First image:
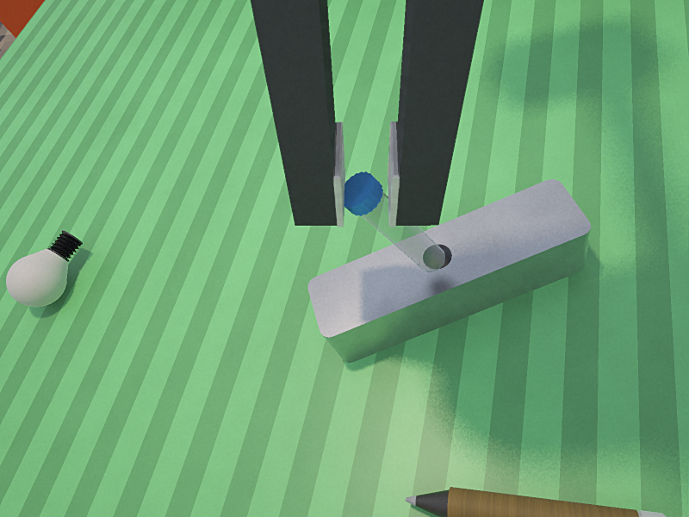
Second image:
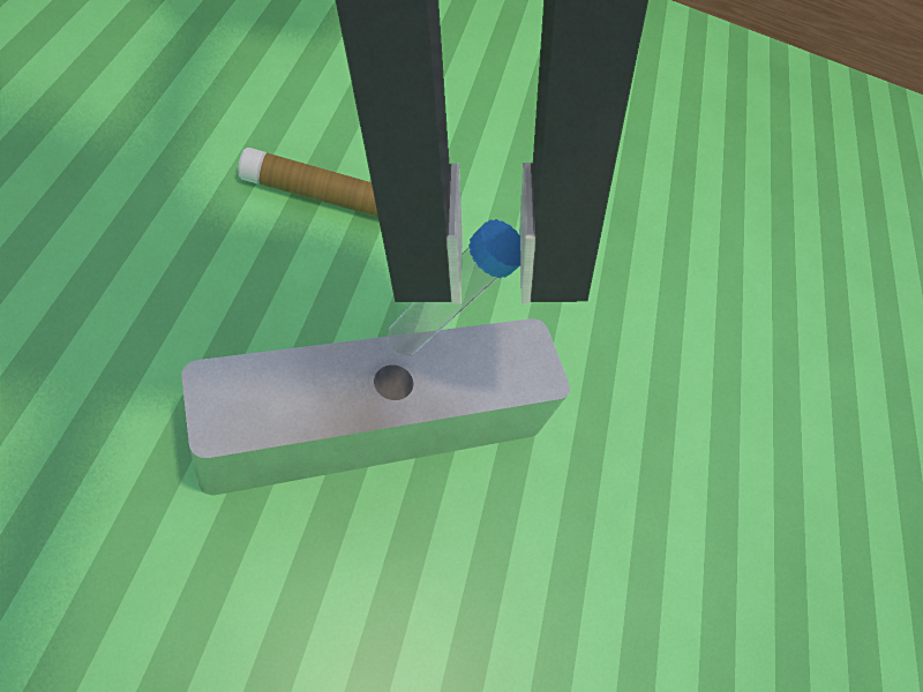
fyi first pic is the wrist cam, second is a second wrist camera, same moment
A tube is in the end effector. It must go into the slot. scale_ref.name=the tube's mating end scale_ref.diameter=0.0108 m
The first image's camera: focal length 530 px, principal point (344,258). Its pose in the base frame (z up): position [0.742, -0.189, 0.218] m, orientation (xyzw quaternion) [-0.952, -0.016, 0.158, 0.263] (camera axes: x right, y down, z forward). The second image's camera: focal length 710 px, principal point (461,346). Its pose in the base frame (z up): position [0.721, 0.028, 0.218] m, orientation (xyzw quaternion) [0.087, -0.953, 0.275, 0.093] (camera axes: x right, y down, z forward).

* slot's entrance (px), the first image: (437,256)
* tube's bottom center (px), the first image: (433,260)
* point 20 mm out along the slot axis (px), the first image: (429,229)
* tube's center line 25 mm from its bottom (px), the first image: (400,230)
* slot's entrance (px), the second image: (393,382)
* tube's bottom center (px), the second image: (402,340)
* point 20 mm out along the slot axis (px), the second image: (404,348)
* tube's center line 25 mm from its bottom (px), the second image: (445,298)
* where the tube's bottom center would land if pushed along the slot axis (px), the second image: (396,358)
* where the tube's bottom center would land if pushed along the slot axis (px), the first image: (437,274)
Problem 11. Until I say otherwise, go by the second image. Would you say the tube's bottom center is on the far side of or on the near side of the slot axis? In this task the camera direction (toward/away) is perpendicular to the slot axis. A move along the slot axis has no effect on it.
far side
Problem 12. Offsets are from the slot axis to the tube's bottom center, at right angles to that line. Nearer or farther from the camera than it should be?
farther
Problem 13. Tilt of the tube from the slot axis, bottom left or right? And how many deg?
18 degrees left
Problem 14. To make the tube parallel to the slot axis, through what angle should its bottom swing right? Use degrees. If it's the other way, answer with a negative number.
18
